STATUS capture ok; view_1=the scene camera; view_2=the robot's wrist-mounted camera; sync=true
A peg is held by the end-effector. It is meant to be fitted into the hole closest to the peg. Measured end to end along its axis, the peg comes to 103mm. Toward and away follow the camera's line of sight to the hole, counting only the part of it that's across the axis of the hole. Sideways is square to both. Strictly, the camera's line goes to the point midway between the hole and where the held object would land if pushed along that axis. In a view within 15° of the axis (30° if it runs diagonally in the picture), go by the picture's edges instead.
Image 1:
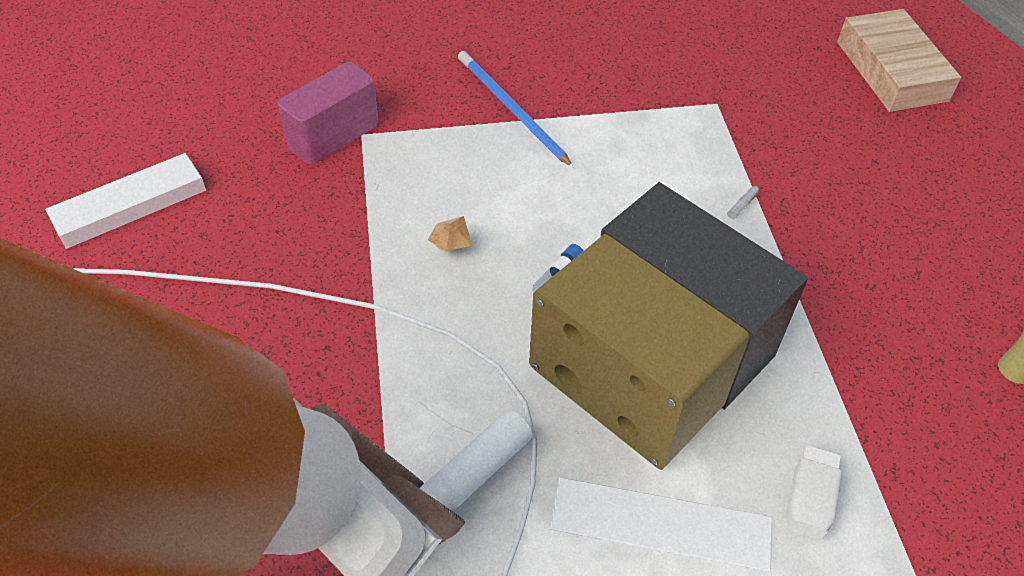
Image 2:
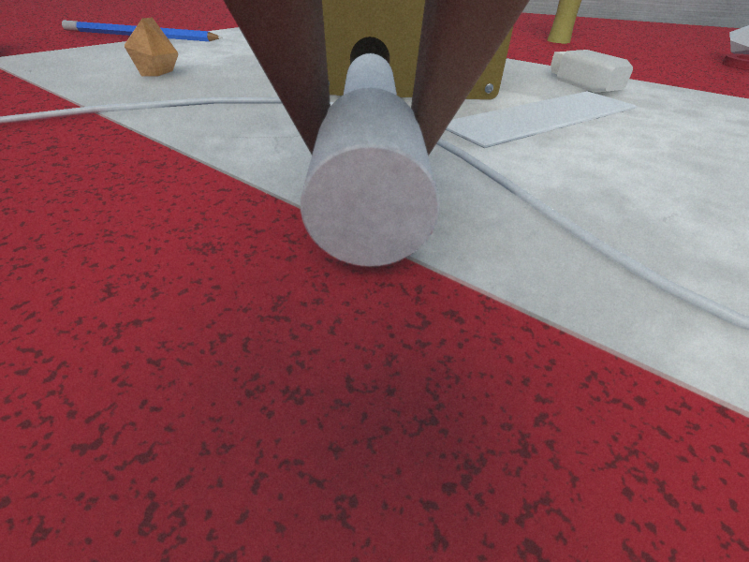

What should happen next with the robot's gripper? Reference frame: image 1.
It's lined up and straight, so push it straight in.
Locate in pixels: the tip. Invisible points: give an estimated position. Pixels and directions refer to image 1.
[518, 424]
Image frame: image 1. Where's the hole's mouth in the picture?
[568, 379]
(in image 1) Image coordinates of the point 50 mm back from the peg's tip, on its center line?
[446, 490]
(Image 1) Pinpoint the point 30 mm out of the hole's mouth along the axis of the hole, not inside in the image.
[528, 415]
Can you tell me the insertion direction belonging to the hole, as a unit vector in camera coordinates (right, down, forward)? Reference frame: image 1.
[0.69, -0.56, 0.46]
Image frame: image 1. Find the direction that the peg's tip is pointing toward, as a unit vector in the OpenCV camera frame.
[0.69, -0.56, 0.46]
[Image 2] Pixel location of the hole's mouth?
[370, 60]
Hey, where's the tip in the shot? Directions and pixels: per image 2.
[370, 80]
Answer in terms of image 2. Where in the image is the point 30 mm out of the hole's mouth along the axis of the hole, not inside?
[370, 75]
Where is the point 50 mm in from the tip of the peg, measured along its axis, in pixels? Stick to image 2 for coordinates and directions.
[370, 122]
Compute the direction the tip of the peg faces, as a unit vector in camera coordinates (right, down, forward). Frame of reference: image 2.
[-0.01, -0.65, 0.76]
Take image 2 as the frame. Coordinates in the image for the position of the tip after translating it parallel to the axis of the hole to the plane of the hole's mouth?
[370, 59]
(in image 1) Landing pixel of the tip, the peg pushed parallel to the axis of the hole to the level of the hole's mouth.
[568, 379]
